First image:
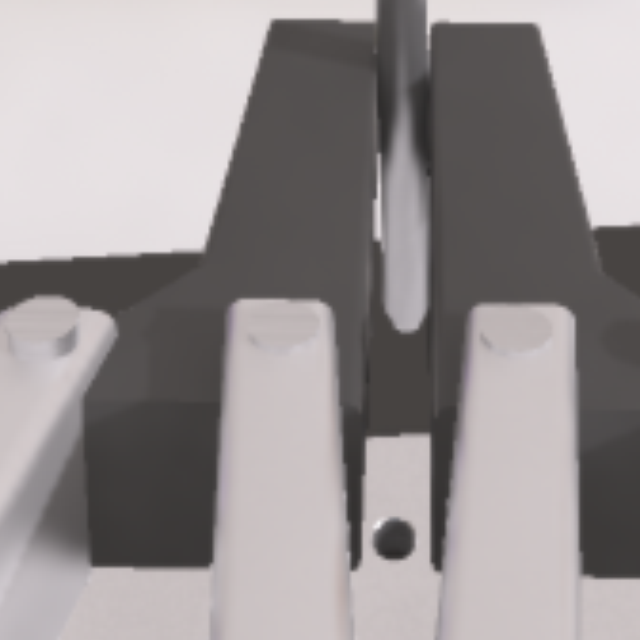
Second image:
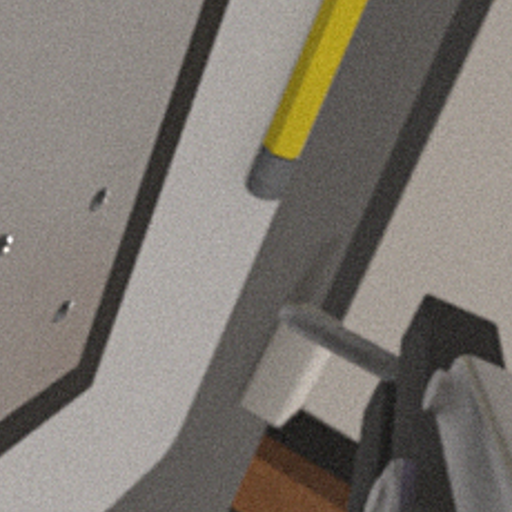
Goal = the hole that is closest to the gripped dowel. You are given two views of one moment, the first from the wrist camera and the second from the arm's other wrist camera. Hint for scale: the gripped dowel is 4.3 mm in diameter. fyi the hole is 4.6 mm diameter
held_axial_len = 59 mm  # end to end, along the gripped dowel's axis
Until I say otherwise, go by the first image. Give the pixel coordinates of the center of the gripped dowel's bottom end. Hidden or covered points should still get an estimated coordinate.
(406, 320)
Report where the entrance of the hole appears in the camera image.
(394, 538)
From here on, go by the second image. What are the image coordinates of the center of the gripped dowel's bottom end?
(282, 310)
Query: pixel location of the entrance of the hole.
(99, 199)
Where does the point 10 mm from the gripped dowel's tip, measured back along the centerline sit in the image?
(338, 340)
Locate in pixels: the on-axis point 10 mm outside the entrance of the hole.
(150, 229)
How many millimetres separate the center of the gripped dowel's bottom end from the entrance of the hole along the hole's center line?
35 mm
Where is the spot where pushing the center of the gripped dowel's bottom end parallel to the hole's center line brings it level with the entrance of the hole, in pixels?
(101, 203)
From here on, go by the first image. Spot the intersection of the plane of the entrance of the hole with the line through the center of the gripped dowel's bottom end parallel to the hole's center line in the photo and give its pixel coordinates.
(403, 529)
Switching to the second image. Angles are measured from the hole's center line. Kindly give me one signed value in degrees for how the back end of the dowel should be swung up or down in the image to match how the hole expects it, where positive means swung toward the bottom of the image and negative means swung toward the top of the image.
+2°
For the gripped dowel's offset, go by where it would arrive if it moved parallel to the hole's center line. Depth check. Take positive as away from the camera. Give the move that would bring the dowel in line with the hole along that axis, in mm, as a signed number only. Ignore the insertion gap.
-1
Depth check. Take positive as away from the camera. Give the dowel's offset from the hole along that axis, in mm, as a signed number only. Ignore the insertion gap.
+1
